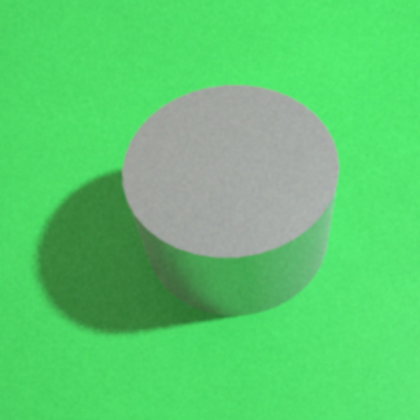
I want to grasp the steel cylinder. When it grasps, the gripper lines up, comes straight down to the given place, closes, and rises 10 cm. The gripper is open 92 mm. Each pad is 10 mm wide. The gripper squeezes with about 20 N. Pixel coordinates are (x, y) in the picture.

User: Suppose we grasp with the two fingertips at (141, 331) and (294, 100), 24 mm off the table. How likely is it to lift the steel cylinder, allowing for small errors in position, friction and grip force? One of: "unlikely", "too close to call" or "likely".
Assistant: likely
